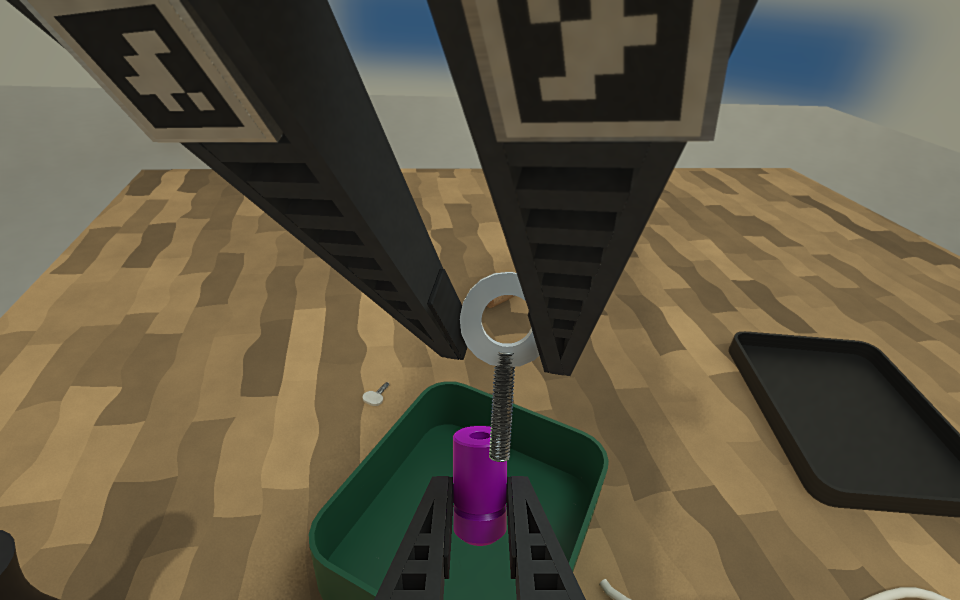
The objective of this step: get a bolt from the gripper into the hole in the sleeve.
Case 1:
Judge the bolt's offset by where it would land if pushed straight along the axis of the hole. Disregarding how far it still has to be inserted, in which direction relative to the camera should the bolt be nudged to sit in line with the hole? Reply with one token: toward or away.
away
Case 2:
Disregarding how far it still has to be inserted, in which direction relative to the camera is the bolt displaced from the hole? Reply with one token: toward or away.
toward
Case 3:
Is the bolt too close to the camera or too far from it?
Too close
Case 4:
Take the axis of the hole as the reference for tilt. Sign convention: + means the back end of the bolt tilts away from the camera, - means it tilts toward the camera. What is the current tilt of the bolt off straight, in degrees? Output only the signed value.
-2
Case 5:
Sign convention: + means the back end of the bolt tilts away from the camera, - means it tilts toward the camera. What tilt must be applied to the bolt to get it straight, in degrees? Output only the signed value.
+2
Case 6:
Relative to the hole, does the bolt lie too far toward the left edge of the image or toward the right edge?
It lies too far toward the right edge.
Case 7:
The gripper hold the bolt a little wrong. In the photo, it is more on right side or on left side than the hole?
Right side
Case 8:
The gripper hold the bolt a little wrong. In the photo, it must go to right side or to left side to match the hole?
Left side
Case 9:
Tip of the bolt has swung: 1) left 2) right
1
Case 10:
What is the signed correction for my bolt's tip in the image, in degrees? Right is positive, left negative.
3°
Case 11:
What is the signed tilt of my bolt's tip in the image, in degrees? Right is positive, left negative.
-3°
